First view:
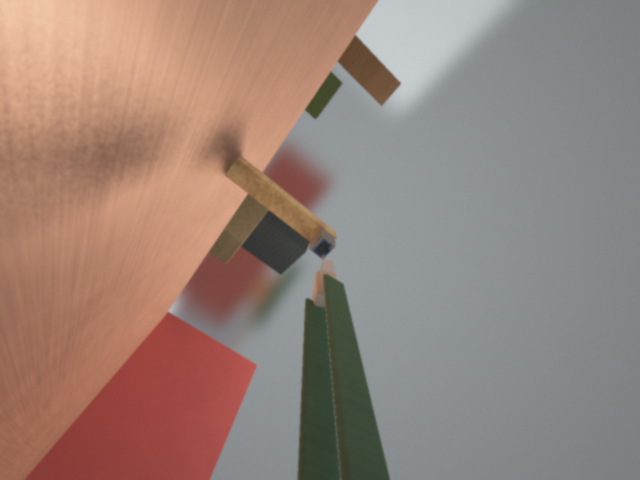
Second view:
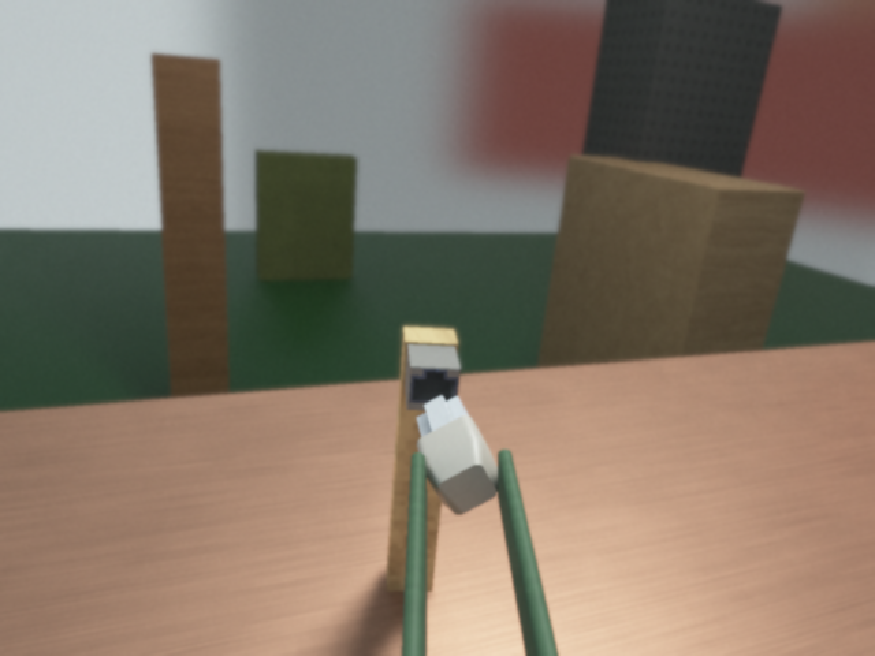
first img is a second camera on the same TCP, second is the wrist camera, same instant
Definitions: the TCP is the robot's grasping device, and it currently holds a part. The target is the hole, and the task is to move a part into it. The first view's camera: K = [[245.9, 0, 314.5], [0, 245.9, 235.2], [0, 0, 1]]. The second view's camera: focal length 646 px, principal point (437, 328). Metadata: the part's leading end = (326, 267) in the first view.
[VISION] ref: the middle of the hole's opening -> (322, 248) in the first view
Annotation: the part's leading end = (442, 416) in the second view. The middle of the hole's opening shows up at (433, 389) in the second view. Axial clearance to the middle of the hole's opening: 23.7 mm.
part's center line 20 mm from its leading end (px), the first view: (325, 285)
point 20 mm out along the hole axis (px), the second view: (439, 423)
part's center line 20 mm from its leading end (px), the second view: (457, 458)
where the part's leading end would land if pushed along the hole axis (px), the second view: (435, 377)
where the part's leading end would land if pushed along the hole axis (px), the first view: (326, 251)
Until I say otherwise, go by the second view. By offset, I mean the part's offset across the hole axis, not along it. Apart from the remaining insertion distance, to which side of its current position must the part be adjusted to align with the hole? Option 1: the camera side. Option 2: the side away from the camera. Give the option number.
2
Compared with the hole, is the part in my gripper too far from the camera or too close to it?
It's too close to the camera.
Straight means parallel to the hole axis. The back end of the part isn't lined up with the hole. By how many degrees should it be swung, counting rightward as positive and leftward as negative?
-4°
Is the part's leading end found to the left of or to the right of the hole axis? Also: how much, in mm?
1.1 mm right
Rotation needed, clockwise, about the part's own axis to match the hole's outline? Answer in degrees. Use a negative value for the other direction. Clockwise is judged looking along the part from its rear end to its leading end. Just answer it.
+32
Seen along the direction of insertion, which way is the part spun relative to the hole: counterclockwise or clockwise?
It's spun counterclockwise.
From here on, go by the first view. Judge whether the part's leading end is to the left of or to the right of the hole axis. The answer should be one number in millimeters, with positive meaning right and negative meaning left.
+3.0
